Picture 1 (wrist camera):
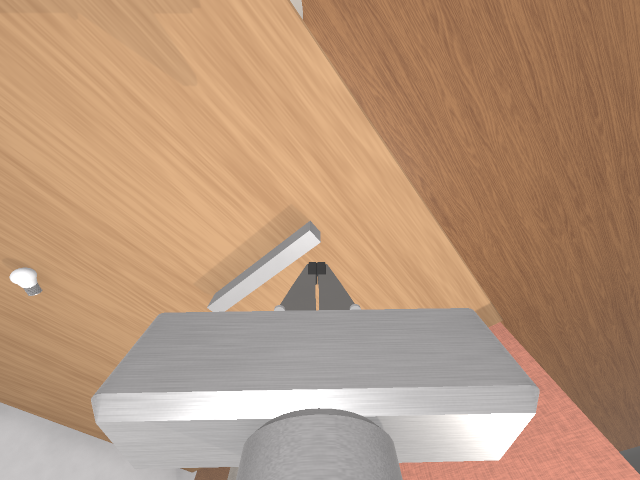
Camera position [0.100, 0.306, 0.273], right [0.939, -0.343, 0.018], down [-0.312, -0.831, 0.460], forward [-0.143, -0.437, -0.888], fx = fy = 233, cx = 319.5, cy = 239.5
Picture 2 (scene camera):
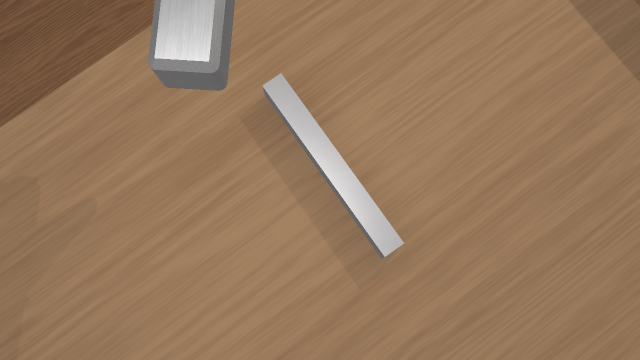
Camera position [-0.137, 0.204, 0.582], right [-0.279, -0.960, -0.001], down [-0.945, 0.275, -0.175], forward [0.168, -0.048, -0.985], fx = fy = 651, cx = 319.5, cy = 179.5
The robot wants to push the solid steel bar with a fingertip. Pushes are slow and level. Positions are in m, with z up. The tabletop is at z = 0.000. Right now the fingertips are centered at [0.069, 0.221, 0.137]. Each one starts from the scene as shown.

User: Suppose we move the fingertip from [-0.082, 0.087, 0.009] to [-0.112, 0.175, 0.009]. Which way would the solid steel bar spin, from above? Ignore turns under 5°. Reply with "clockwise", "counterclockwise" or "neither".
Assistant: clockwise

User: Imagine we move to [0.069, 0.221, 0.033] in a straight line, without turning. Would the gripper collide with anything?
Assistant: No.

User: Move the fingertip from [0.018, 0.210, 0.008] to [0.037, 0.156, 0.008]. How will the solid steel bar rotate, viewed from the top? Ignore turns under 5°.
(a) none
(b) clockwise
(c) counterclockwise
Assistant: b

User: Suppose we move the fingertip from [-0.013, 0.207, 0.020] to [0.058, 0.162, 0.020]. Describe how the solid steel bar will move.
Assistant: It slides, and turns clockwise by about 20° (seen from above).

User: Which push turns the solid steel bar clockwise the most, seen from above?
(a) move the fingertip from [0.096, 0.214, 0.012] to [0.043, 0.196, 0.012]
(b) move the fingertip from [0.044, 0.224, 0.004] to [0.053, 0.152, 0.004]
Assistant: (b)

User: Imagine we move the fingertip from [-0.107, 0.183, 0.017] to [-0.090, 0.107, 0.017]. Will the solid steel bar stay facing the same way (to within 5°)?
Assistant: No

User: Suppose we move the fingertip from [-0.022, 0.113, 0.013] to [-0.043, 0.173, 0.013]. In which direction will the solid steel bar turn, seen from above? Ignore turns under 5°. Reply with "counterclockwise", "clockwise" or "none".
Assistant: clockwise

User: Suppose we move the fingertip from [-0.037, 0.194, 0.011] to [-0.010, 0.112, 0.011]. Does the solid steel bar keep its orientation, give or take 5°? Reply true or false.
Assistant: false
